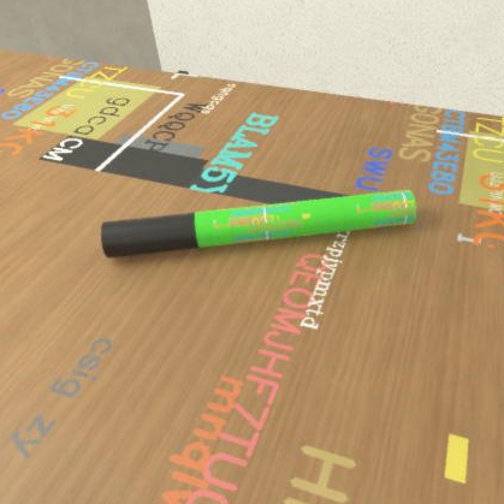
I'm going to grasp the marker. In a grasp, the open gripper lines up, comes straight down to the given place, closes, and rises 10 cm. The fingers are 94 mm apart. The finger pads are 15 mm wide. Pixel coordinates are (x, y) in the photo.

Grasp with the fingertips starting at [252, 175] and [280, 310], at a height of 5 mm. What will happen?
It's held firmly, and lifts cleanly.
